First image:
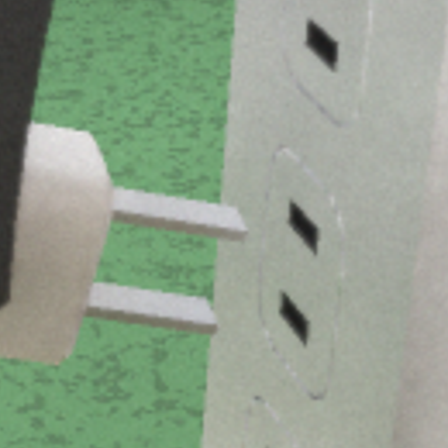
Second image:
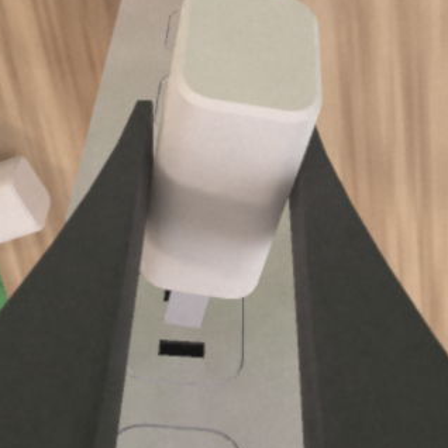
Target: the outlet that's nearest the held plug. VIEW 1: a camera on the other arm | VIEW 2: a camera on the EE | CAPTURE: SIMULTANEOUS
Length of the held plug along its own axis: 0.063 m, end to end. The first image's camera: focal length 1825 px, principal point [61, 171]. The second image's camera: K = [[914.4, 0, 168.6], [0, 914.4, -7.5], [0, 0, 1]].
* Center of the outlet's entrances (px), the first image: [298, 272]
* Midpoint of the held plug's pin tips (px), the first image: [227, 271]
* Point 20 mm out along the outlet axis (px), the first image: [142, 293]
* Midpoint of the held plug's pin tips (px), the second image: [184, 290]
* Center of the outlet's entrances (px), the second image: [183, 321]
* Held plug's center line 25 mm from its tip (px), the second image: [206, 208]
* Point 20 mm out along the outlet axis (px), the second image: [185, 240]
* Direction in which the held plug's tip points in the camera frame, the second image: [-0.13, 0.75, 0.65]
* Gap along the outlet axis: 9.2 mm
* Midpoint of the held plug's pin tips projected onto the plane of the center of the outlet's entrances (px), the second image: [184, 326]
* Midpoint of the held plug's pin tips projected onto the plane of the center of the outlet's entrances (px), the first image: [299, 262]

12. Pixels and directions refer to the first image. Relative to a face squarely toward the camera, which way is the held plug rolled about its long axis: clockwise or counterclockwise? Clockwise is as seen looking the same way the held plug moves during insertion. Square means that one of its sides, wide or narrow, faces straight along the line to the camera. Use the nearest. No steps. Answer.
Clockwise

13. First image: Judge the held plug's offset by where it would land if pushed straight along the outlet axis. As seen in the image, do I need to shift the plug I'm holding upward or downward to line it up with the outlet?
downward

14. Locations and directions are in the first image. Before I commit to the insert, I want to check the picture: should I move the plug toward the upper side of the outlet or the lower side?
Move it toward the lower side in the picture.

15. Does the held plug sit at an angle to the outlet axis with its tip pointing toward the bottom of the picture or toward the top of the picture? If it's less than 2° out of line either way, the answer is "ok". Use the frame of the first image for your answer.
Down

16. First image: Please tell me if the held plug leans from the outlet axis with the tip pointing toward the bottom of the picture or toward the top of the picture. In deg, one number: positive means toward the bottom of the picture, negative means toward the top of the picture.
15.3

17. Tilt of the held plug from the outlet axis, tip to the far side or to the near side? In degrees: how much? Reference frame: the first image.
0.5° to the near side
